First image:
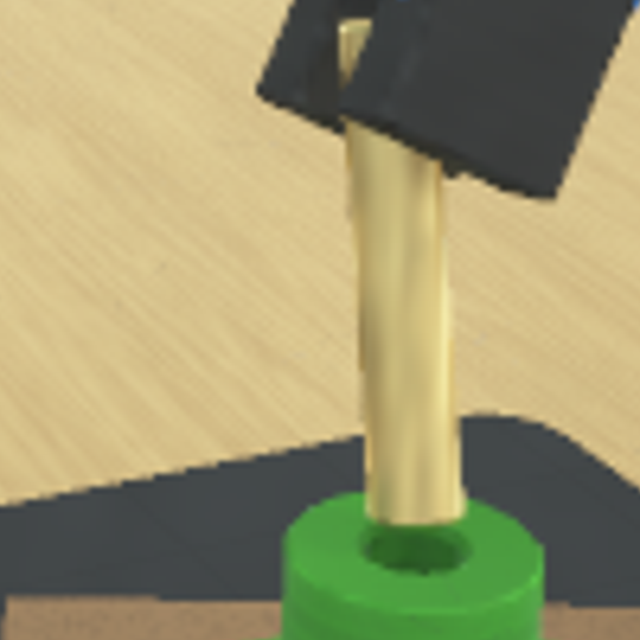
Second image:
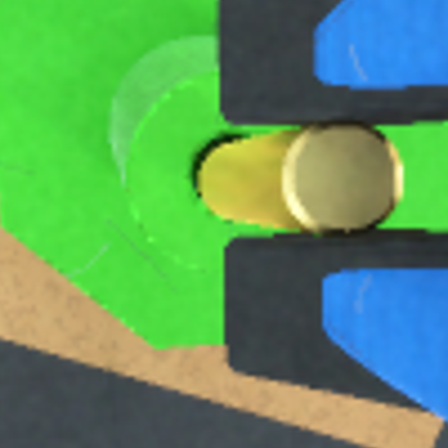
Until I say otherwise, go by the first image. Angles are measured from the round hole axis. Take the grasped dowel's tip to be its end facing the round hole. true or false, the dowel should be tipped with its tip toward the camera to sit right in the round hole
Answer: false
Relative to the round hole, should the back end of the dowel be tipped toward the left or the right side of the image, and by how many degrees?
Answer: Toward the right side, 6 degrees
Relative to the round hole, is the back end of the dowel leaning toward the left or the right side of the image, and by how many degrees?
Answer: Toward the left side, 6 degrees
